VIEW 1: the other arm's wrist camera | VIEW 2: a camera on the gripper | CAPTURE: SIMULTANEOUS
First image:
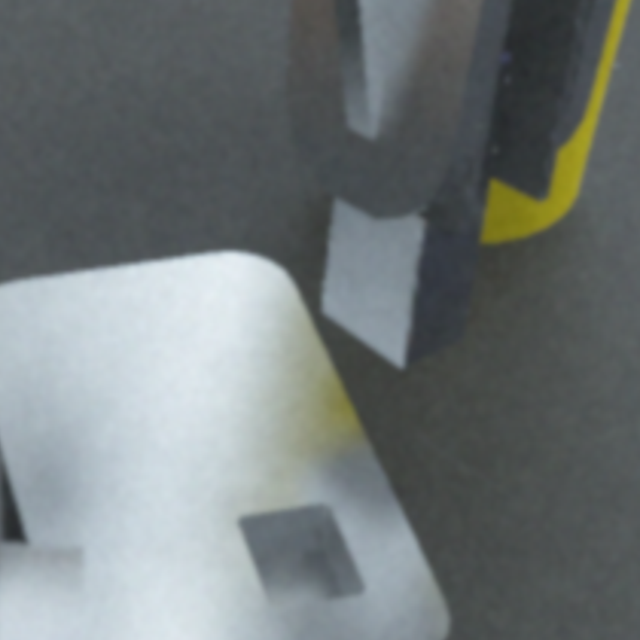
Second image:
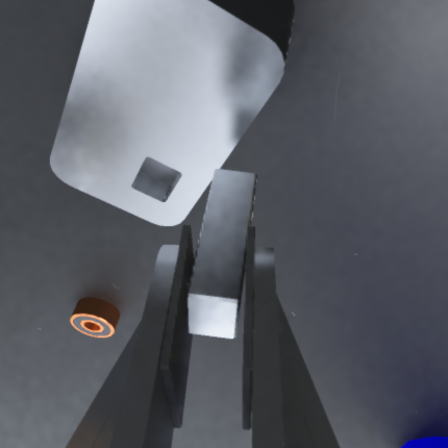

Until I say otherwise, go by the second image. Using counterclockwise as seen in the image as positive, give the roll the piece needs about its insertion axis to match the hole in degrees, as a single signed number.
-24

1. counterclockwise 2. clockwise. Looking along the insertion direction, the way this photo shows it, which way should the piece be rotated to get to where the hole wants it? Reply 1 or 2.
2

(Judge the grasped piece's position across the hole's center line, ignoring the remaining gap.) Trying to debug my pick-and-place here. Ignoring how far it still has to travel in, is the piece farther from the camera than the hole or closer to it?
Closer

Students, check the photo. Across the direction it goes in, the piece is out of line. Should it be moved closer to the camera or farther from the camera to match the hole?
Farther

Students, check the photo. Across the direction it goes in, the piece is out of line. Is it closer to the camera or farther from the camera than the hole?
Closer

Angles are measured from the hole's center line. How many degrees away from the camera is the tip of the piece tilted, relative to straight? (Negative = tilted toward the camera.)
3°

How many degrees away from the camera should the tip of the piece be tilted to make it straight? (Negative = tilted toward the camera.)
-3°

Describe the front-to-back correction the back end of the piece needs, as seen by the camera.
Leaning away from the camera

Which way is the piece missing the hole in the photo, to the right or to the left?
It's missing it to the right.

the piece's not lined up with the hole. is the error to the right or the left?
to the right

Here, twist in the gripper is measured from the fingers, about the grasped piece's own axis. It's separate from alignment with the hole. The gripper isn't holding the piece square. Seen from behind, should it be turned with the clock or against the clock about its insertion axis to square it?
It should be turned against the clock.

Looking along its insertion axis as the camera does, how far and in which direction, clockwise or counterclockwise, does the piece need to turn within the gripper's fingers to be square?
It needs to turn 4° counterclockwise in the fingers.

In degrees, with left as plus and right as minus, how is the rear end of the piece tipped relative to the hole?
-2°

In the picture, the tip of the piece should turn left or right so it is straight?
right
